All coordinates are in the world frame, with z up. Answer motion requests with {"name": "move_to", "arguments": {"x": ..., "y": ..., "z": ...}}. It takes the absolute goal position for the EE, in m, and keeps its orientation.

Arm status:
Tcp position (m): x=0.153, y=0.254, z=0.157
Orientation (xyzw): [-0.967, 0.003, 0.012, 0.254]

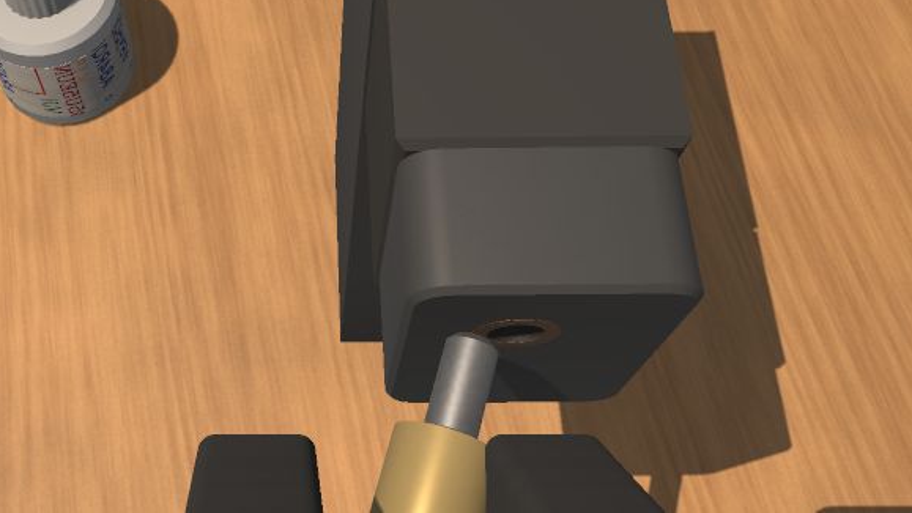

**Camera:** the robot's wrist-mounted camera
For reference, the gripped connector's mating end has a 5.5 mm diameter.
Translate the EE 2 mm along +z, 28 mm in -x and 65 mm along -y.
{"name": "move_to", "arguments": {"x": 0.125, "y": 0.189, "z": 0.159}}
